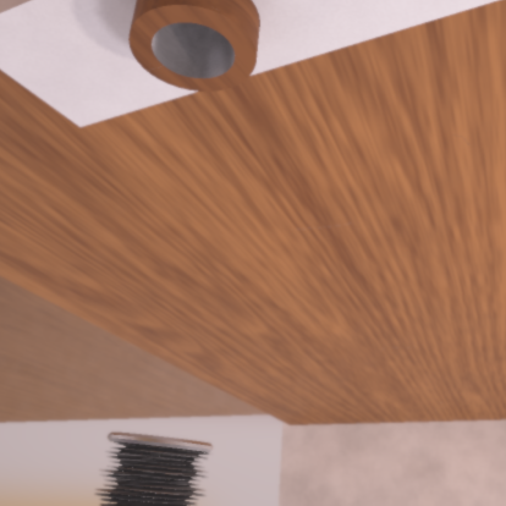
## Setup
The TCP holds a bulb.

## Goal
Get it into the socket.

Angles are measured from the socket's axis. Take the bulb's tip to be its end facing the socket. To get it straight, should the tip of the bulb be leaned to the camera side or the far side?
Lean it 6° to the far side.
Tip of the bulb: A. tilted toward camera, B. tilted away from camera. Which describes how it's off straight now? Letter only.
A
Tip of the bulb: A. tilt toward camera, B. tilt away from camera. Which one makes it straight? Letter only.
B
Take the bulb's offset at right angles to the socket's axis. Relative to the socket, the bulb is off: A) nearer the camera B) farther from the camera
A
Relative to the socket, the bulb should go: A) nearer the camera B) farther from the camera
B
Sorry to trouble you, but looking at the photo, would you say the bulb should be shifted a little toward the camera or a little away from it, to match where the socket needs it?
away
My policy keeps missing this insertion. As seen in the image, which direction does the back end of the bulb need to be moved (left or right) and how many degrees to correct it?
Right, 3 degrees
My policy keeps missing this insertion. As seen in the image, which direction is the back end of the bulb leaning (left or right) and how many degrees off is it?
Left, 3 degrees
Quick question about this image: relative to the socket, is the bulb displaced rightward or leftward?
It's displaced rightward.
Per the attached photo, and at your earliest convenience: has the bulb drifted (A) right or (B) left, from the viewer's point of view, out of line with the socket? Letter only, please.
A
